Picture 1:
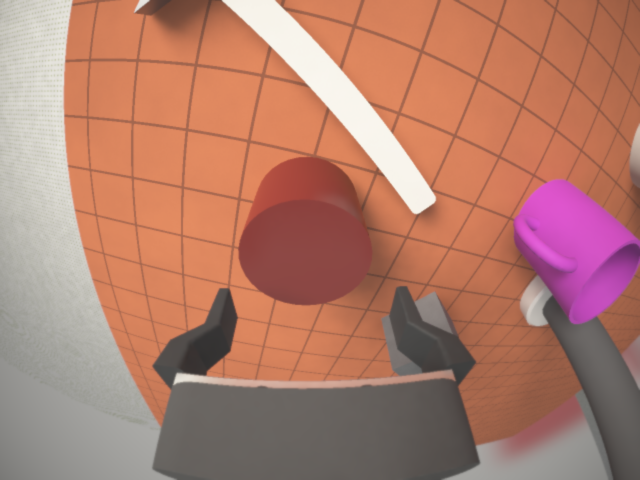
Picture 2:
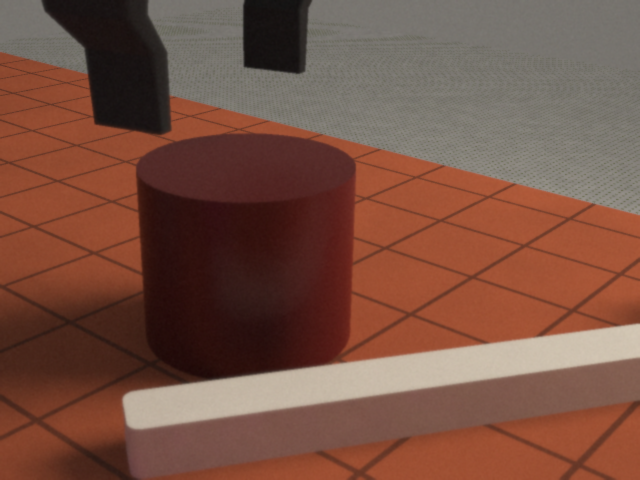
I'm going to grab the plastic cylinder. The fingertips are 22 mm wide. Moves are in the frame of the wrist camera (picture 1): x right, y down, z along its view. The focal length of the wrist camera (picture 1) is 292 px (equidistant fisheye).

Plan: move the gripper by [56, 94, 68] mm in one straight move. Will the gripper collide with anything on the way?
No
